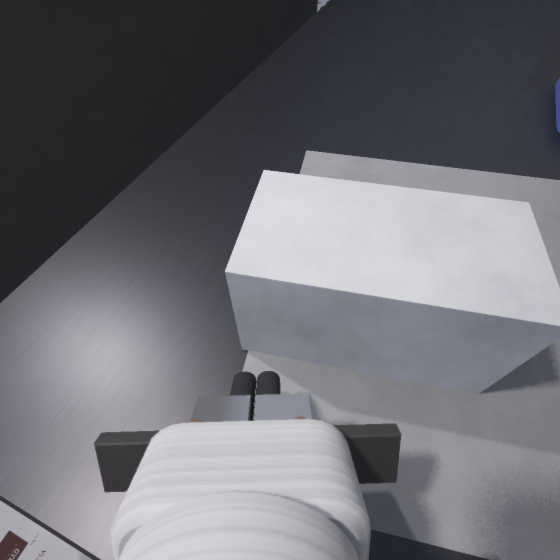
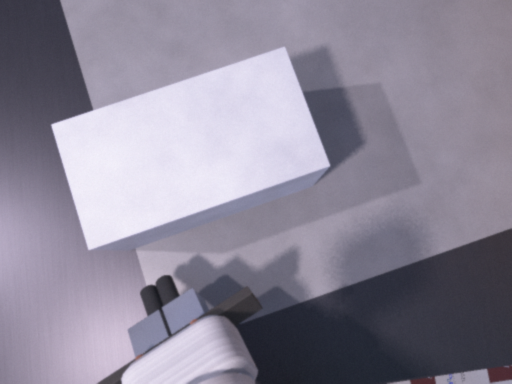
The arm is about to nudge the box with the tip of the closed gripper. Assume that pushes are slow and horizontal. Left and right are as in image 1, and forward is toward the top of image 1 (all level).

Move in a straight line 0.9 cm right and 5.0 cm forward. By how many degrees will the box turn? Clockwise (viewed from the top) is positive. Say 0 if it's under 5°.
14
